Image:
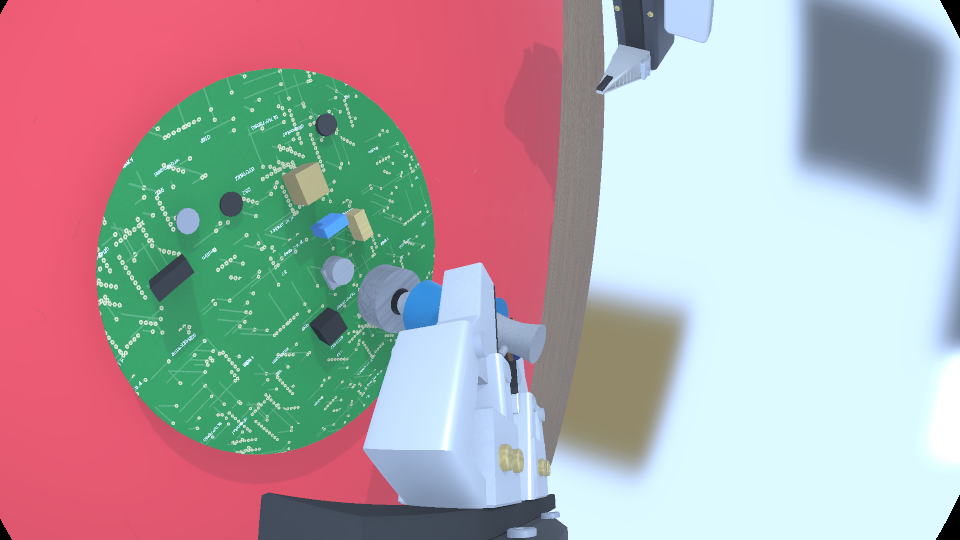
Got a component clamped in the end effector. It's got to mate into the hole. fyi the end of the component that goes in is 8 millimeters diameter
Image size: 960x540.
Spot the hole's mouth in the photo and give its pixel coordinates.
(400, 301)

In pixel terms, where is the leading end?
(405, 303)

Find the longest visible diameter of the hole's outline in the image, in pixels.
27 px

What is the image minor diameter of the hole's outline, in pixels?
18 px

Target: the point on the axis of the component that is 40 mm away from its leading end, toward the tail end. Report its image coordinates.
(514, 337)

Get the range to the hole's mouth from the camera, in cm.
11.2 cm

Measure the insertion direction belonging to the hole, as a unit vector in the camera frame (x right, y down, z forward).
[-0.83, -0.17, 0.53]

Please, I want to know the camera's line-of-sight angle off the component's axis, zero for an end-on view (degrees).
48°

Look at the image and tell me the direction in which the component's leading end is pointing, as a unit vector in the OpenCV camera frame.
[-0.83, -0.17, 0.53]

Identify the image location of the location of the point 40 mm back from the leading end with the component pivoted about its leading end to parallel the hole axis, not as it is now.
(514, 337)

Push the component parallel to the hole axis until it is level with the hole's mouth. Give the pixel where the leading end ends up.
(400, 301)
